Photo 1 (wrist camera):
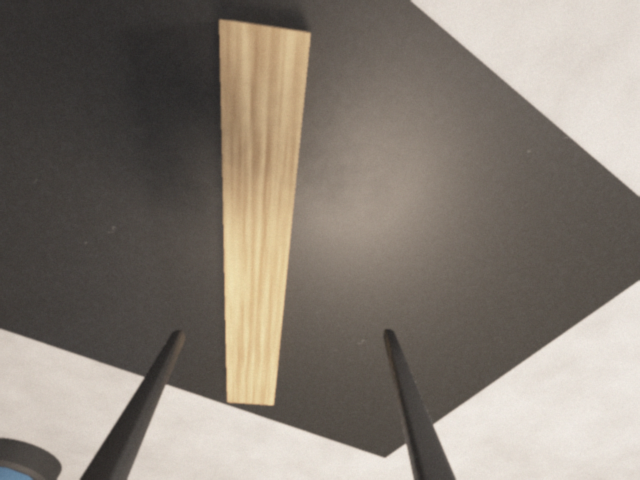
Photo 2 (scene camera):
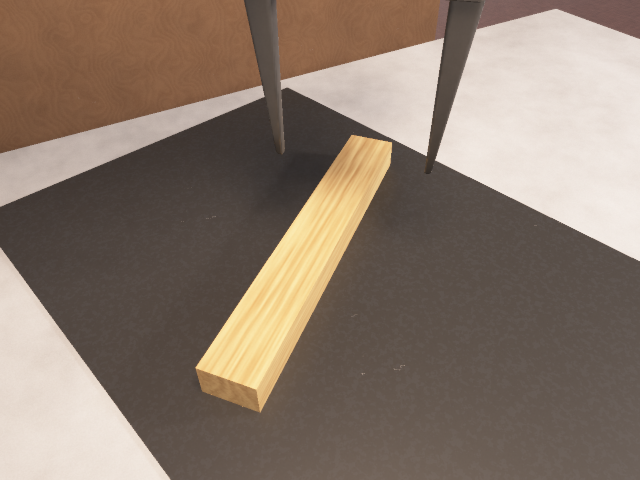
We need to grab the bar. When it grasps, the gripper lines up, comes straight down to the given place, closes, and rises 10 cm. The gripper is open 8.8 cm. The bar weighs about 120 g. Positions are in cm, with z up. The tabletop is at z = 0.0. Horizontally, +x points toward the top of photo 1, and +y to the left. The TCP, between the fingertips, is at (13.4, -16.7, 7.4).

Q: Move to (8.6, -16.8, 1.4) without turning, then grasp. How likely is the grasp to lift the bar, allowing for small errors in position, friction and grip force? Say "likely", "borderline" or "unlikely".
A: borderline

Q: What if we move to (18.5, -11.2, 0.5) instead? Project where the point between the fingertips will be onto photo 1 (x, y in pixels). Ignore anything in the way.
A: (185, 167)

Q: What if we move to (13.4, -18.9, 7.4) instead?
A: (333, 333)

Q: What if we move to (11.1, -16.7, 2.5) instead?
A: (292, 298)
